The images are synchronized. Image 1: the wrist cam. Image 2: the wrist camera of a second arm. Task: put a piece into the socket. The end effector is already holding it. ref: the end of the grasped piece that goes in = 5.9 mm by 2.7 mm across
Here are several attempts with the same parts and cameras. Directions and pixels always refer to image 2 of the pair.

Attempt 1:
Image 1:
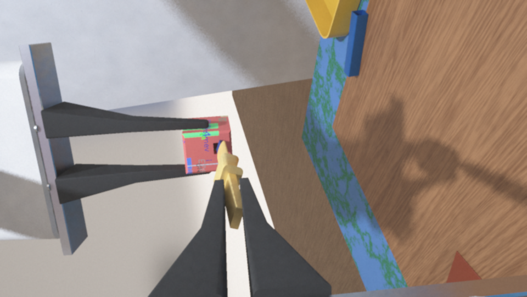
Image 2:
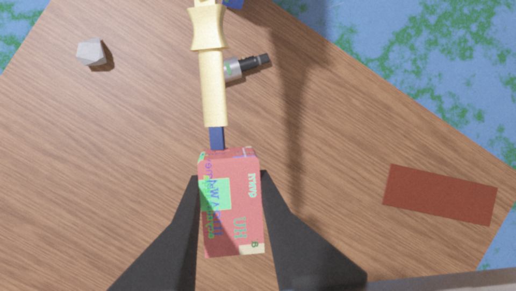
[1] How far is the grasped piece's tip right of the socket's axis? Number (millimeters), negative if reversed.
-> -1.8
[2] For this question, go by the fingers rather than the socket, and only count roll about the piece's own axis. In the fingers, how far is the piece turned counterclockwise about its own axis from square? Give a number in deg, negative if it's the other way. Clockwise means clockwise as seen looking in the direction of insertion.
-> -21
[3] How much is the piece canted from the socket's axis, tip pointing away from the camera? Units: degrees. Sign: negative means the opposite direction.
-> -2
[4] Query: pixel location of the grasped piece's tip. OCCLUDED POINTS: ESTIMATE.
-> (218, 149)
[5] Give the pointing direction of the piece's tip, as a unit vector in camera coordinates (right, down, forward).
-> [0.07, 0.99, 0.12]

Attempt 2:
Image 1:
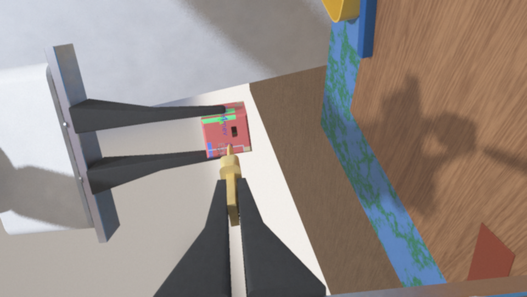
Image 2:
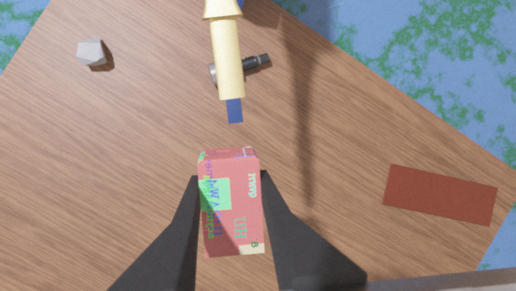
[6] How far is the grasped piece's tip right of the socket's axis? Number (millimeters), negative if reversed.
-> 6.3
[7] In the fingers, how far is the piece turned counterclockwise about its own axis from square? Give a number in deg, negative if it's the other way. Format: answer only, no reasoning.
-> 6
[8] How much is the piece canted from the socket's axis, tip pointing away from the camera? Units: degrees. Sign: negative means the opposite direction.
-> 0
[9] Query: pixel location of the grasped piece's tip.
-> (235, 122)
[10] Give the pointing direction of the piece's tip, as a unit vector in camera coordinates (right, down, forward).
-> [0.12, 0.98, 0.17]

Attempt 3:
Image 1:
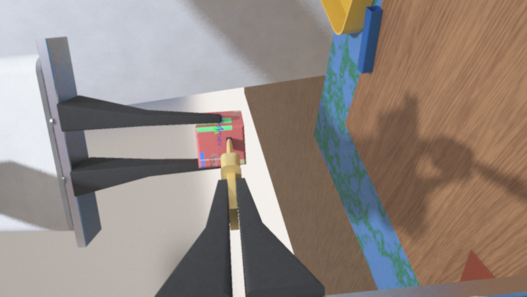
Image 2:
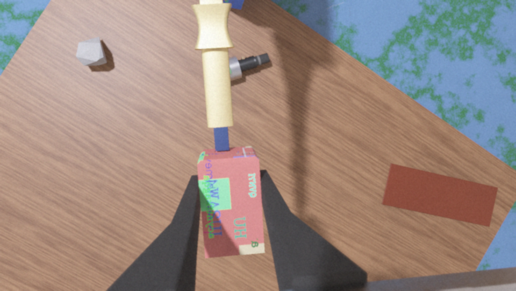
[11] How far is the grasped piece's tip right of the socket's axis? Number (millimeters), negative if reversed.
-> 0.0
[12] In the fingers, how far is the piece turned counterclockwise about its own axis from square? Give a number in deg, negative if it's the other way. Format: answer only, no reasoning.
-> 0
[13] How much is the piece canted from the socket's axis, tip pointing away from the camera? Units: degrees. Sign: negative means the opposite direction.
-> 0
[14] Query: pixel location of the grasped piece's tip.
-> (222, 150)
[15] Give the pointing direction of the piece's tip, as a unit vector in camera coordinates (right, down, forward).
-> [0.06, 0.99, 0.16]

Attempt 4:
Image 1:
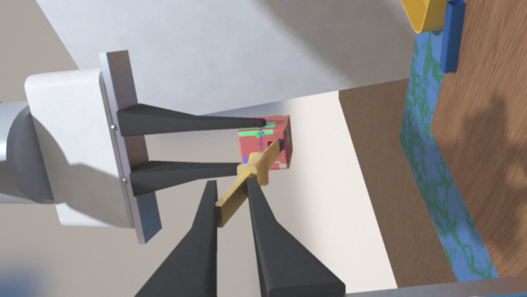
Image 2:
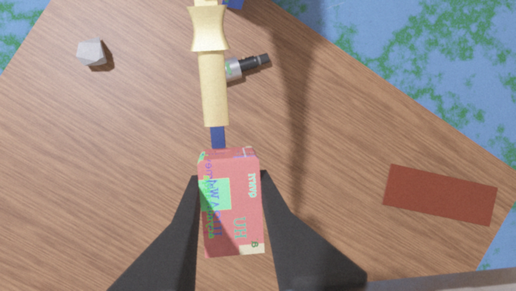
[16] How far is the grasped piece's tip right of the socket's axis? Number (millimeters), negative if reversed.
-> -1.4
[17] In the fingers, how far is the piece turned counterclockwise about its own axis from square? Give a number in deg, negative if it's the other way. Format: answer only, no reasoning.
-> 0
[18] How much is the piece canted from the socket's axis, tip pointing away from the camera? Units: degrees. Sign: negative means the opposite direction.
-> 9
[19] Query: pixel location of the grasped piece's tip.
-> (218, 147)
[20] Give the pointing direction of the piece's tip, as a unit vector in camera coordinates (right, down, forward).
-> [0.05, 0.95, 0.31]

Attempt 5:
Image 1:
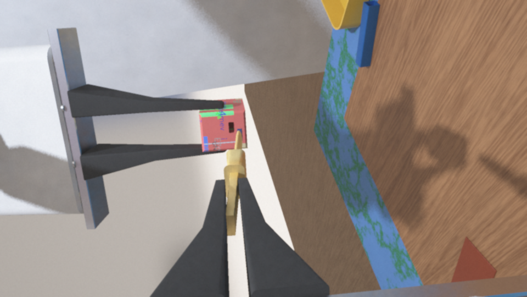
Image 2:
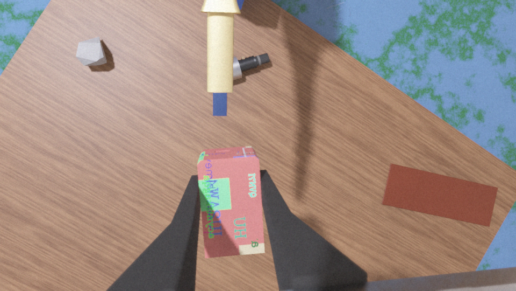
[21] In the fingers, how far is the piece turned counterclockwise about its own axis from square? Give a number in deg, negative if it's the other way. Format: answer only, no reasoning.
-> 0
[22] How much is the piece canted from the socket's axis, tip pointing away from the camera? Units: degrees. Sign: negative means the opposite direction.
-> 5
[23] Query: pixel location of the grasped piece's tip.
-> (219, 115)
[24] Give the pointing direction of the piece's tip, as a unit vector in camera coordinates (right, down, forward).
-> [-0.03, 0.97, 0.23]

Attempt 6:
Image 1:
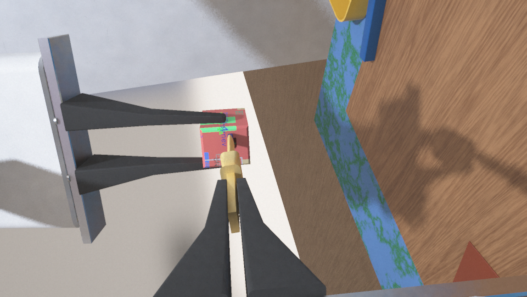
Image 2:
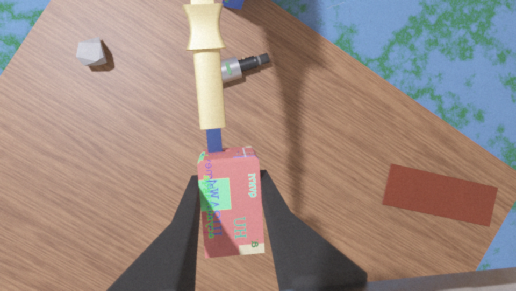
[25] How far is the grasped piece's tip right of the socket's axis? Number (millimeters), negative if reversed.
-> -3.0
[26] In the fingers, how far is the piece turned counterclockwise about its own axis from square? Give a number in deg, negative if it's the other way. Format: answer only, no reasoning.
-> 6
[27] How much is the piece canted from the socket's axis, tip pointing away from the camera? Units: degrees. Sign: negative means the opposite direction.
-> 1
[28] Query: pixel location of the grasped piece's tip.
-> (215, 151)
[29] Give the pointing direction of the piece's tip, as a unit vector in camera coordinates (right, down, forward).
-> [0.07, 0.98, 0.17]
